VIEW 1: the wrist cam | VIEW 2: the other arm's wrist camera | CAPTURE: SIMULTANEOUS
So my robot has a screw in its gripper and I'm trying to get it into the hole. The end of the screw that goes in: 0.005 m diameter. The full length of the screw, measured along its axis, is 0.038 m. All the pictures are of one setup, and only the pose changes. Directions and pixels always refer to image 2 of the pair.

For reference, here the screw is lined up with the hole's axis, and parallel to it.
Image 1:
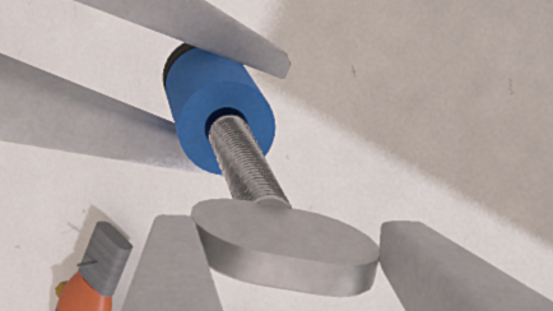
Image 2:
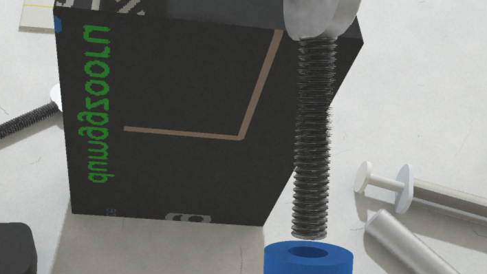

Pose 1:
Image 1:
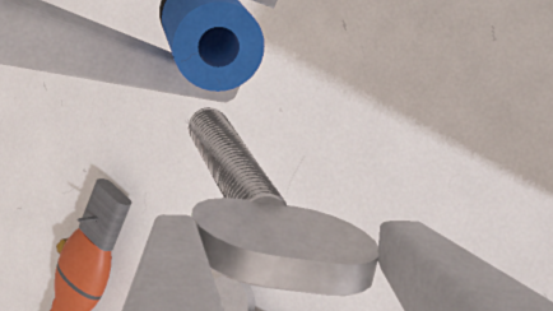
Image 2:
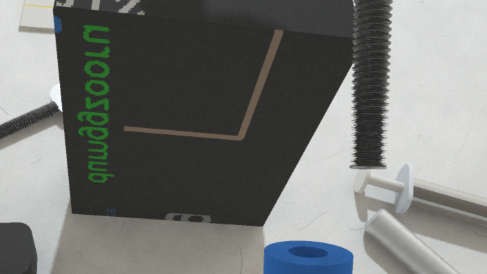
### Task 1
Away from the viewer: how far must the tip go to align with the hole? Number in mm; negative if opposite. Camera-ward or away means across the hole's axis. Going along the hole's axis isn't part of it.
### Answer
-2

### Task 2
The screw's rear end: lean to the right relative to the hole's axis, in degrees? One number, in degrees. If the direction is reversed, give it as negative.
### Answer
-1.6

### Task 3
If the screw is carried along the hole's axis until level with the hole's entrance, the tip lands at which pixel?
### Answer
(362, 251)

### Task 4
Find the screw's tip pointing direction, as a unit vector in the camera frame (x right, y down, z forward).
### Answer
[0.00, 1.00, 0.07]

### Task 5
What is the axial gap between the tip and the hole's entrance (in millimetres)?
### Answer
12

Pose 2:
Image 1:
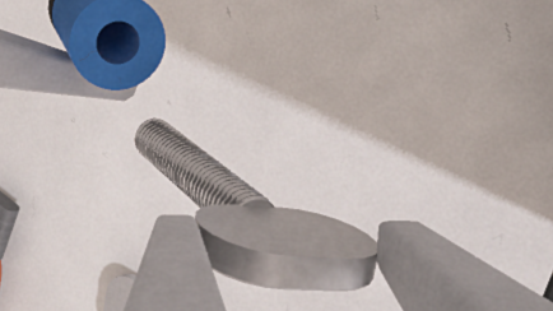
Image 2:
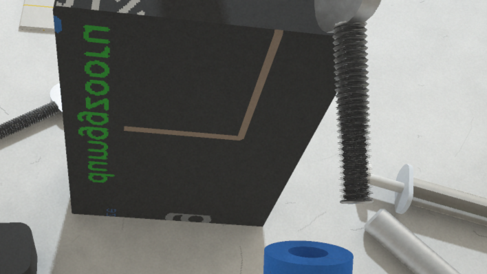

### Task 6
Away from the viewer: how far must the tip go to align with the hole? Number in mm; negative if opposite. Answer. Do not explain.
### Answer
-9

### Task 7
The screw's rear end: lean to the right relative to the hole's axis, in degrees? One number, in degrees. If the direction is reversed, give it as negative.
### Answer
-5.2

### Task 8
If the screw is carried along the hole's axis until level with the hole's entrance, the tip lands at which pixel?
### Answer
(354, 239)

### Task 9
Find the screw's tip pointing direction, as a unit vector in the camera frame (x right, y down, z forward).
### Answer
[0.05, 1.00, 0.02]

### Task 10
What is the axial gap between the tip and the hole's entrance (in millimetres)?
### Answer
6

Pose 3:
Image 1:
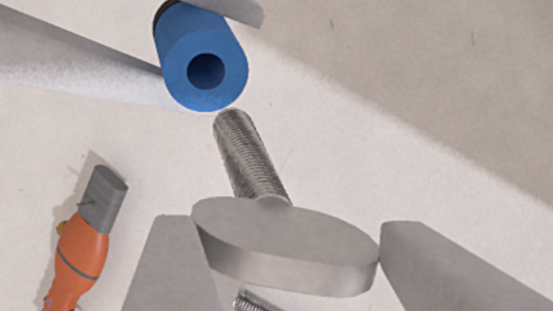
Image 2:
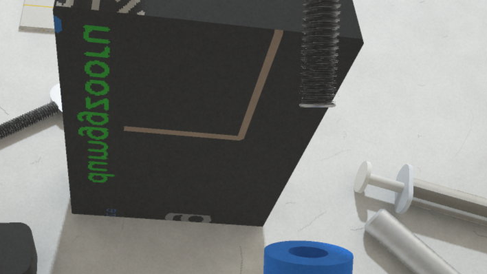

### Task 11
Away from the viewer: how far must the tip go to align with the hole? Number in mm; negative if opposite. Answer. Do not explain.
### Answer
-1

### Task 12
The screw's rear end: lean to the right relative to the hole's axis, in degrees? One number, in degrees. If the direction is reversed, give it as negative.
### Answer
-0.3

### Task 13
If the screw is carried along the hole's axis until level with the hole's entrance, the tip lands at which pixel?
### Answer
(310, 249)

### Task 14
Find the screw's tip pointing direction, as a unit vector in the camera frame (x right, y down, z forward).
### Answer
[0.00, 0.98, 0.18]

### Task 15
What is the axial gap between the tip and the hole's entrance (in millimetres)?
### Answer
20
